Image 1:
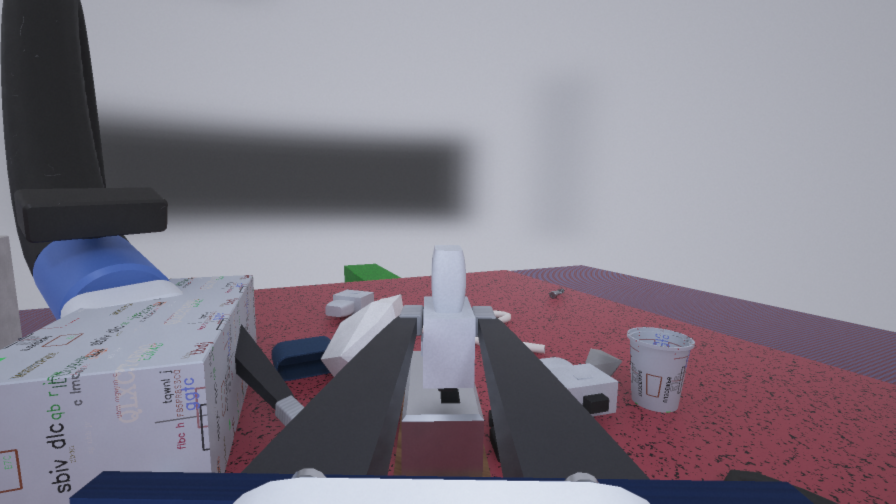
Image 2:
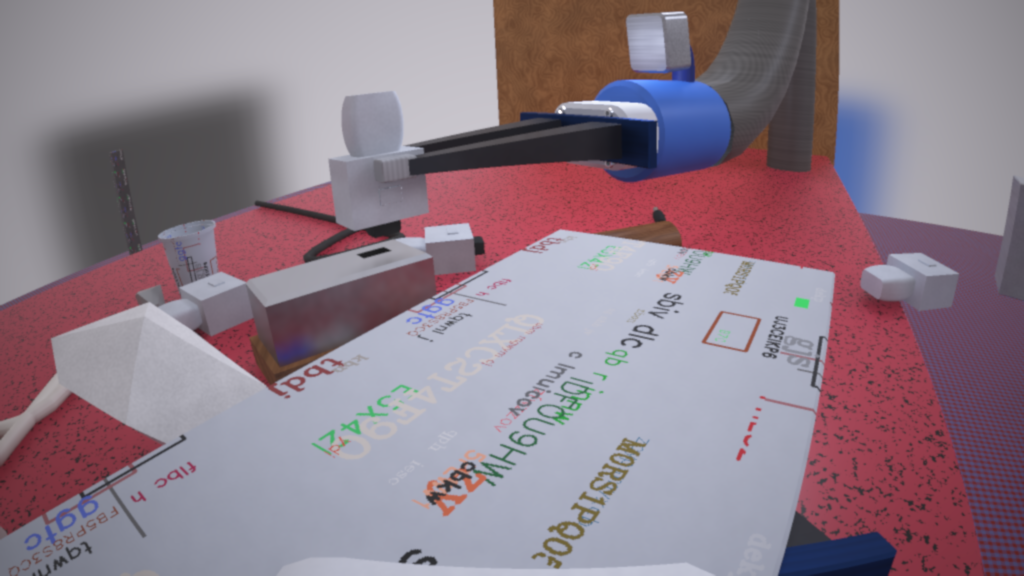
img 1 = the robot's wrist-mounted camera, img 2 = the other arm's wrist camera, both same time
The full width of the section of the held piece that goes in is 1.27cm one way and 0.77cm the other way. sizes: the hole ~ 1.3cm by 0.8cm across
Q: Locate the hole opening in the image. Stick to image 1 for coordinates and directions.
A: (449, 395)
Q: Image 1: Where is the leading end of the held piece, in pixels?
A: (446, 384)
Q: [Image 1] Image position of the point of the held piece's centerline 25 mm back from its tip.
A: (447, 325)
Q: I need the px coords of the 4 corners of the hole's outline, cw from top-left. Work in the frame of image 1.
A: (440, 388), (458, 388), (460, 403), (441, 403)
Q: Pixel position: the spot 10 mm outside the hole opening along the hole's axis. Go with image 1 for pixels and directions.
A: (450, 373)
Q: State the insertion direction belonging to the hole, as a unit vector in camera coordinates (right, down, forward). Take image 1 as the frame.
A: [-0.01, 0.99, 0.14]
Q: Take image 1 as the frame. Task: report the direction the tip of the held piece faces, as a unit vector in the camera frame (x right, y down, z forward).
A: [-0.01, 0.99, 0.14]
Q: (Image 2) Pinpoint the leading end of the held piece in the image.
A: (384, 233)
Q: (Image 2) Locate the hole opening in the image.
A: (374, 252)
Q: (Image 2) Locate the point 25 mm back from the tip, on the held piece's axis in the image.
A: (377, 172)
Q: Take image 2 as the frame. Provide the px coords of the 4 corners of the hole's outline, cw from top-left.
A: (355, 254), (383, 246), (392, 250), (363, 258)
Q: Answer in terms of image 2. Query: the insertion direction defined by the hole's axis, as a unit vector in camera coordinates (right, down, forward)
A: [0.04, 0.93, 0.38]
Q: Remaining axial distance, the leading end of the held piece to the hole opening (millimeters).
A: 7 mm
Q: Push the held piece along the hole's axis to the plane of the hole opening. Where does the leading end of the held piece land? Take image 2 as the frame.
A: (386, 250)
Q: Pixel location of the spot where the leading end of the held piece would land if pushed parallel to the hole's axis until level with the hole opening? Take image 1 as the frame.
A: (446, 401)
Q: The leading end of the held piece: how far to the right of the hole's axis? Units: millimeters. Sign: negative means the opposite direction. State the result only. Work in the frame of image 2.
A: +5
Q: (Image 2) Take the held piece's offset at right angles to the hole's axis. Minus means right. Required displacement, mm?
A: 5 mm
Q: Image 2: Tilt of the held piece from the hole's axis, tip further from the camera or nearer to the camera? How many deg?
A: further, 0.1 deg
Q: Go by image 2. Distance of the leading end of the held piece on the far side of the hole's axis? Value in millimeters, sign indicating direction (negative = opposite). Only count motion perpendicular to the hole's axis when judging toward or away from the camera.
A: 0
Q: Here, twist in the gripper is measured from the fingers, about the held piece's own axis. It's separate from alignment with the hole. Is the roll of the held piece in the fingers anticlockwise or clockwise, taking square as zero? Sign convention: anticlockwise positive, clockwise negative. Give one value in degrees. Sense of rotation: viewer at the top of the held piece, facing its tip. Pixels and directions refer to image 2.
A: +2.9
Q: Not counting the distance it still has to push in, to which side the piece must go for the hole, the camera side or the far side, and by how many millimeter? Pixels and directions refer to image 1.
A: To the far side, 5 mm.
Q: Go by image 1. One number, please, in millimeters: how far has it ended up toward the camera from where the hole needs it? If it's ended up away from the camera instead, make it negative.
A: +5 mm
